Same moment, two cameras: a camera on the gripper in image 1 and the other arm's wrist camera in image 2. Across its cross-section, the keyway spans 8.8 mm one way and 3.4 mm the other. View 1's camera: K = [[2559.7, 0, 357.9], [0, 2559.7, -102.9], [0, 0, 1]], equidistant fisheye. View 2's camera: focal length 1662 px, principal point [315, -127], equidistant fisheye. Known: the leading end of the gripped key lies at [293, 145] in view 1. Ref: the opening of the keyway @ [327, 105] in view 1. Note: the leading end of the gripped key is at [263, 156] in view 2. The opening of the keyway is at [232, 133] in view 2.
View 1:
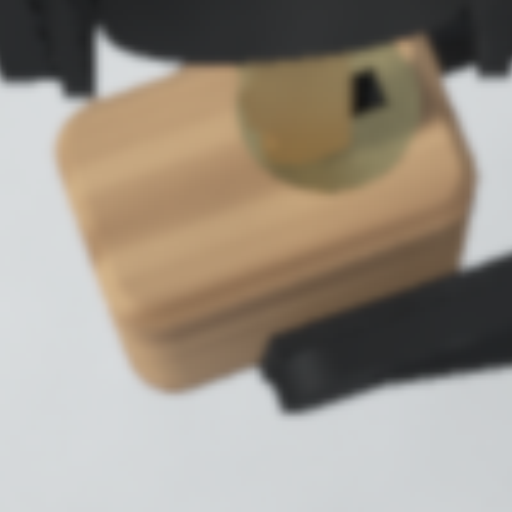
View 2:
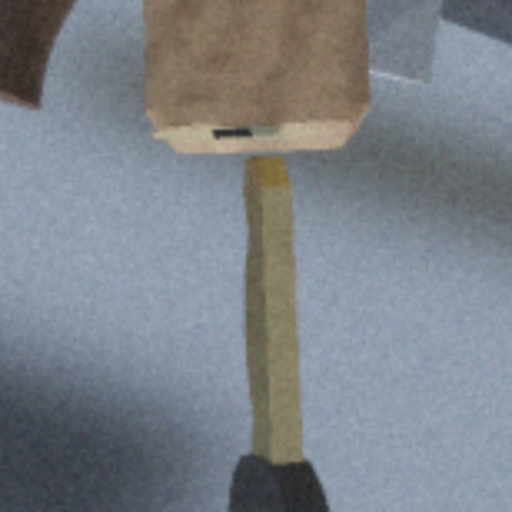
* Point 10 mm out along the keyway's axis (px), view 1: [327, 64]
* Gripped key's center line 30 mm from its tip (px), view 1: [284, 18]
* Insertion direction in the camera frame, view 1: [-0.01, 0.37, 0.93]
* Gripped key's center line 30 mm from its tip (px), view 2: [276, 490]
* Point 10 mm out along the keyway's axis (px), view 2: [235, 247]
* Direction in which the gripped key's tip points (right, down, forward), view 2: [-0.04, -0.97, 0.24]
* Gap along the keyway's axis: 1.9 mm
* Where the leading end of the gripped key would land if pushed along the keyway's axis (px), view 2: [262, 136]
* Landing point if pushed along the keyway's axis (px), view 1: [293, 152]

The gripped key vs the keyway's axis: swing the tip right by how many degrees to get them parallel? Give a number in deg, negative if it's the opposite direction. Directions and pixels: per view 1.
-0.2

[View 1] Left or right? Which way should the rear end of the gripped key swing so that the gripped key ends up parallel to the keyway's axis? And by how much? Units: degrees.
Right, 0.2°

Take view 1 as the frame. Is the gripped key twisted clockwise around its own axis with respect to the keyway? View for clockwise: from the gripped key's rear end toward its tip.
Yes

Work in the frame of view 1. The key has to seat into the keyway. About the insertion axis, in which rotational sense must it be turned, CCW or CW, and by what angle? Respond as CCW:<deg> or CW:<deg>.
CCW:14.7

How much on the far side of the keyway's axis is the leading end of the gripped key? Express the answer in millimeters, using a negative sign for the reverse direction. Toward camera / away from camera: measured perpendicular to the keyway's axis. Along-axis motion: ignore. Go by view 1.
-3.7

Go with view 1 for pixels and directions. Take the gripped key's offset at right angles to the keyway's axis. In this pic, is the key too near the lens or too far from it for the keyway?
Too near

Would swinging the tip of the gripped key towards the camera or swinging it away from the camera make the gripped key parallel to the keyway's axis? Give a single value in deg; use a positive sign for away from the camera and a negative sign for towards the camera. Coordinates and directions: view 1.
-0.4
